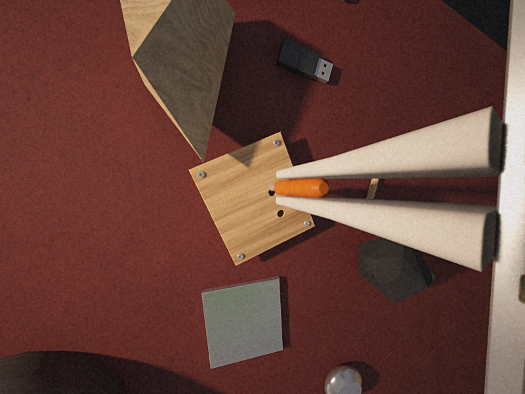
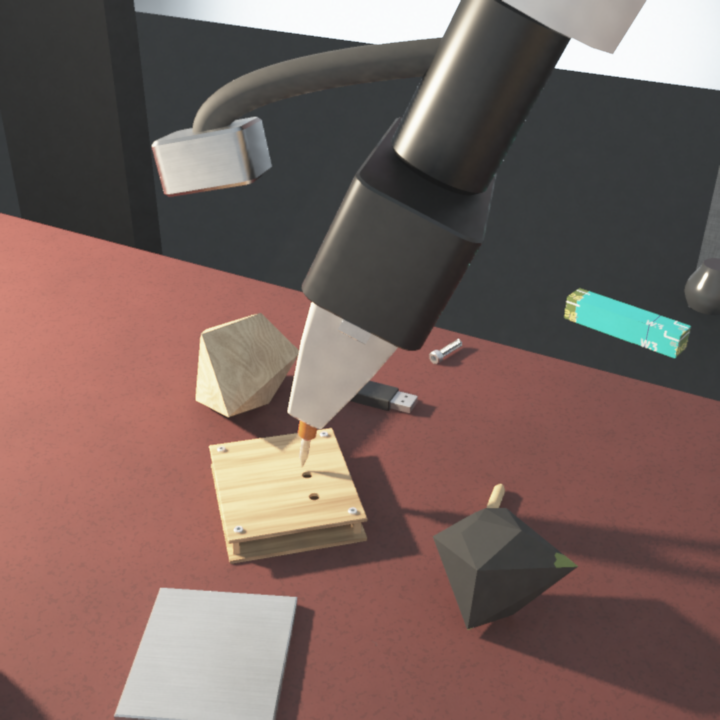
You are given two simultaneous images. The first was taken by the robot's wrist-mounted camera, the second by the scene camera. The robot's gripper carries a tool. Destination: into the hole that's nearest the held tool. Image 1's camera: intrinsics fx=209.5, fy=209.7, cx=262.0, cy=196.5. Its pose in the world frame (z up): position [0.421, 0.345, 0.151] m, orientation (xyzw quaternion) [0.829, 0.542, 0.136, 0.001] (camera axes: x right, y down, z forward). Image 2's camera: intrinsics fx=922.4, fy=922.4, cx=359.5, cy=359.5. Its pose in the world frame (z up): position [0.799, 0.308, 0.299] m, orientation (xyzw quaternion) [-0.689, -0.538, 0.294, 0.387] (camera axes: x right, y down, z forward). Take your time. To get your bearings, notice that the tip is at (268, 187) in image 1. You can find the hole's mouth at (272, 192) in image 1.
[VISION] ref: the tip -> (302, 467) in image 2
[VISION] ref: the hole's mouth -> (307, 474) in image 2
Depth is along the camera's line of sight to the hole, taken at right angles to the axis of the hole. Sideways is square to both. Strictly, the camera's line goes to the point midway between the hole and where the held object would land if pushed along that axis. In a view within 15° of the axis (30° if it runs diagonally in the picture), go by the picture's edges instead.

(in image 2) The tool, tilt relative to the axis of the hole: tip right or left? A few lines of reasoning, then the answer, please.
Tip at (302, 467)
20 mm back along its center line: (307, 433)
If it were straight, that would be at (301, 434)
The difference has a component of 6.5 px right
At about 2.09 px/mm, that's 6.5 / 2.09 = 3.1 mm
Its tail end leans asin(3.1 / 20) = 9° that way, so its tip points left
Answer: Left
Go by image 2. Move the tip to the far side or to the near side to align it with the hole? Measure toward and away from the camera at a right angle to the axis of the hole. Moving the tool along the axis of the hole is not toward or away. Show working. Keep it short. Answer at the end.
Image 2: tip at (302, 467), hole at (307, 474)
Image 1: tip at (268, 187), hole at (272, 192)
Let g be the gap along the axis, d the offset away from image 2's camera, and s the offset to the right in image 2
s ≈ -2.5 mm
In image 2 it looks 3.7 mm out along the axis: 0.78 g + 0.63 d = 3.7
In image 1 it looks -3.9 mm out along the axis: 0.3 g - 0.59 d + 0.75 s = -3.9
Solving: g = 1.4 mm, d = 4.1 mm
Answer: Near side
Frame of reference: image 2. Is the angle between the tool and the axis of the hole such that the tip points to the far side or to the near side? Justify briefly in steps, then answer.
If it were straight, the tool would be seen about 52° from end-on
It's seen about 56° from end-on
Its tail end leans 56 - 52 = 4° to the far side, so its tip points to the near side
Answer: Near side
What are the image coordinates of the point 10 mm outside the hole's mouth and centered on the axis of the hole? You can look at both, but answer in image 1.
(276, 194)
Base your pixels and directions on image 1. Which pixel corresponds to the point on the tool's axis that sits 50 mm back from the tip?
(310, 187)
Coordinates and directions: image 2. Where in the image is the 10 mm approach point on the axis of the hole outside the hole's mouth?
(306, 458)
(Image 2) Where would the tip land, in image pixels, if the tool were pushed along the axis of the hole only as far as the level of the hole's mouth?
(302, 469)
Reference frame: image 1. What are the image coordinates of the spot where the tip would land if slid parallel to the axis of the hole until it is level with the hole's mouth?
(267, 187)
